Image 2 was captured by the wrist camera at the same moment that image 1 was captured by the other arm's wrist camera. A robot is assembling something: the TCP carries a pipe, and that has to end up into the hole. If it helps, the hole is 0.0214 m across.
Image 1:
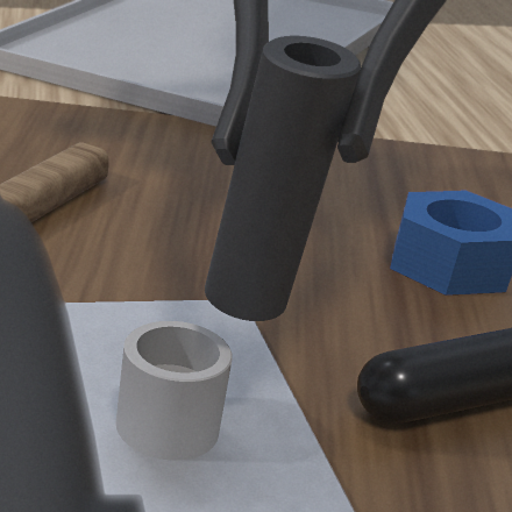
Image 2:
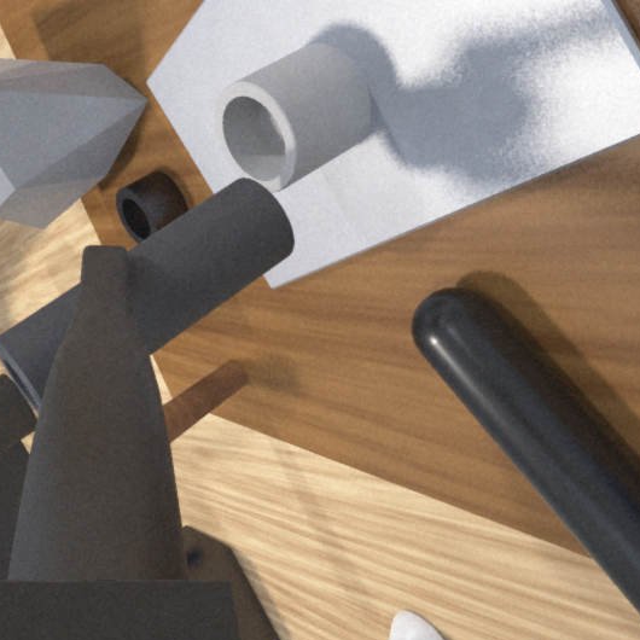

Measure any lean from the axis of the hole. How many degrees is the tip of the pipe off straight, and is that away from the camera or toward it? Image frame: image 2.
6°, toward the camera

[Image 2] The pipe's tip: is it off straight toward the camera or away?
Toward, by 6°.

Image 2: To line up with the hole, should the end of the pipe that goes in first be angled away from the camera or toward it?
away

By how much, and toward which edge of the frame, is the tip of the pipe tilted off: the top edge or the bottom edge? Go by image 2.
3° toward the top edge

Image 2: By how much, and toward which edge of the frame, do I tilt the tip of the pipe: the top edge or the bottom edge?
3° toward the bottom edge

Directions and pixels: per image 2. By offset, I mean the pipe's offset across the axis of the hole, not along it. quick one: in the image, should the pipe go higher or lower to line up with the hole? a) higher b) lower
a

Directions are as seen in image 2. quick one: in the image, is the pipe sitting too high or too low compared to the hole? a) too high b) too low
b

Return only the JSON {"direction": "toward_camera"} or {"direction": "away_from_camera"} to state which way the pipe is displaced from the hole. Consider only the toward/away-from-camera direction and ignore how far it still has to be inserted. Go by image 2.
{"direction": "toward_camera"}

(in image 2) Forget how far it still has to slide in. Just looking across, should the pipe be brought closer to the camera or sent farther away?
farther away

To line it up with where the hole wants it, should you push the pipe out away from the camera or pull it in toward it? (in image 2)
Push out
